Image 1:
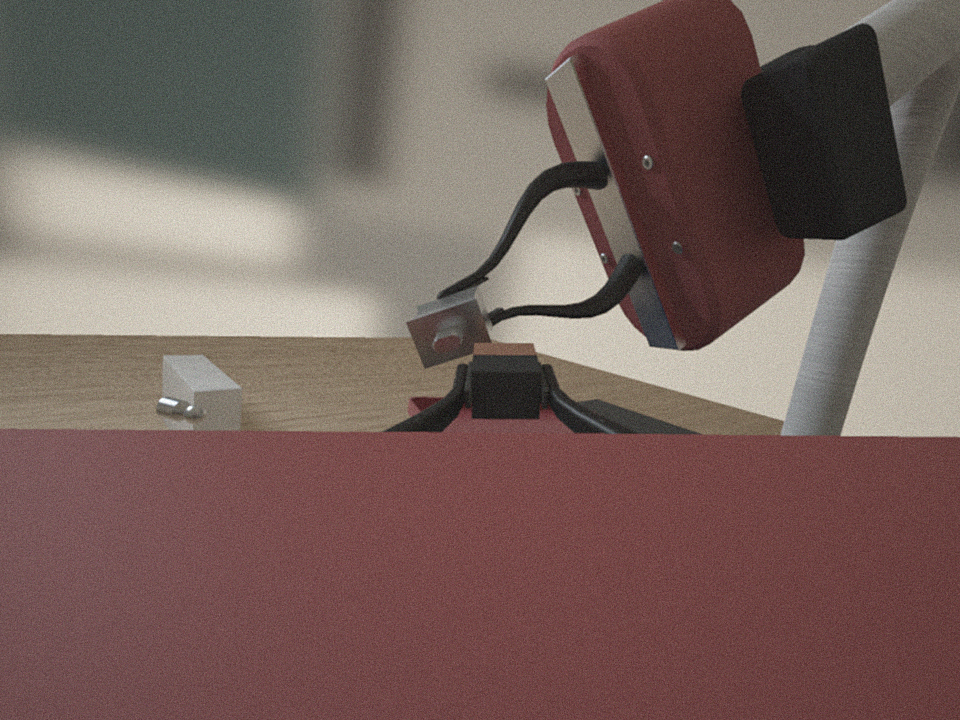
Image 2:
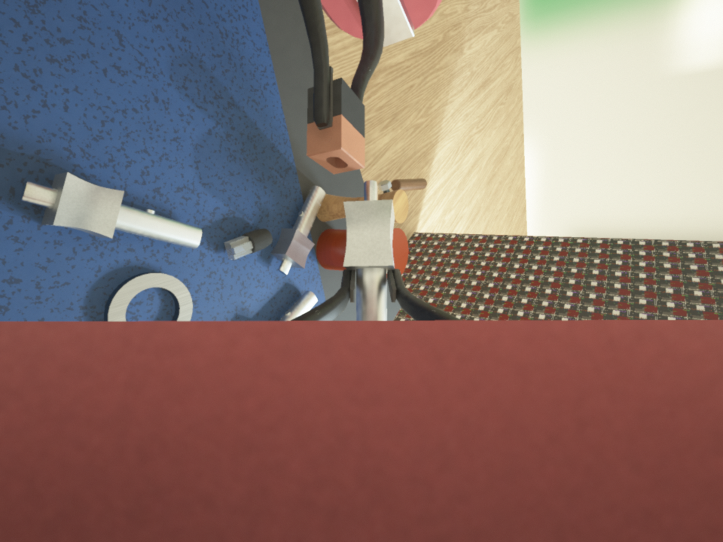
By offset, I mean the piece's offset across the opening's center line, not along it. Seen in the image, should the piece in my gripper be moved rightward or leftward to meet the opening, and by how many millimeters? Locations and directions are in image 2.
Leftward, 12.1 mm
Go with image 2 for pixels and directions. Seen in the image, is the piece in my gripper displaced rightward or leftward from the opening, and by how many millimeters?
Rightward, 12.1 mm
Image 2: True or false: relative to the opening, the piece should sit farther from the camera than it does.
False
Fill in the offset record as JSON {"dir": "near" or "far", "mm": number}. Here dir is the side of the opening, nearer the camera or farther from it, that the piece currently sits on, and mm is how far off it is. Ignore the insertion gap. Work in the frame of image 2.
{"dir": "far", "mm": 12.9}
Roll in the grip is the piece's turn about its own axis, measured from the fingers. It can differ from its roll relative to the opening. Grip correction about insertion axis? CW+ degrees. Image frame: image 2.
+7°
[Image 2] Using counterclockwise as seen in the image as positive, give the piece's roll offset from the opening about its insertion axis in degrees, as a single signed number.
-19
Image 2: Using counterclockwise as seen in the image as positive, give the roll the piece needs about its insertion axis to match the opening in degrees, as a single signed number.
19
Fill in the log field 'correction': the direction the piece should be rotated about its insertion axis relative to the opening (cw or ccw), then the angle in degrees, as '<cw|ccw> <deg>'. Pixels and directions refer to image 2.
ccw 19
